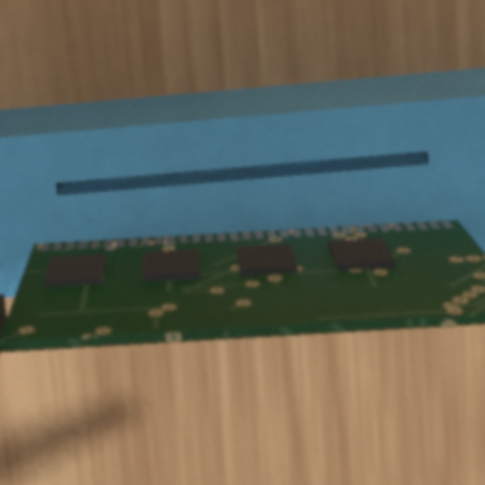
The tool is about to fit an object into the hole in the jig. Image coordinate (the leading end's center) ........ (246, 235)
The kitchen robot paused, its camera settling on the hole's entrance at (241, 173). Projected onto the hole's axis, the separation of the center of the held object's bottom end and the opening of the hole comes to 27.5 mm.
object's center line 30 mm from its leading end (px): (262, 307)
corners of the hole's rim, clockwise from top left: (57, 182), (425, 151), (426, 164), (59, 195)
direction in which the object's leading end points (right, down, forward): [-0.03, -0.17, 0.99]
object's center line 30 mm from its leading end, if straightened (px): (253, 311)
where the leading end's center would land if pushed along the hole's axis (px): (242, 185)
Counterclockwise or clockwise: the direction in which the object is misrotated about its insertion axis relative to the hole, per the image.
clockwise
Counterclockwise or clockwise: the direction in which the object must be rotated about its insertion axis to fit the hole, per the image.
counterclockwise
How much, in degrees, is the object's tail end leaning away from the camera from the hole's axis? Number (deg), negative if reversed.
-1
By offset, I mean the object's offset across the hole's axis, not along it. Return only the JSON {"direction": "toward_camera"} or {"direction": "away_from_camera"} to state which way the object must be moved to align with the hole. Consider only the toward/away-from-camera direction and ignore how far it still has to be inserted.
{"direction": "toward_camera"}
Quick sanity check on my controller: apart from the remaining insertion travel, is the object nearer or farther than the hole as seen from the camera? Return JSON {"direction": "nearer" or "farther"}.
{"direction": "farther"}
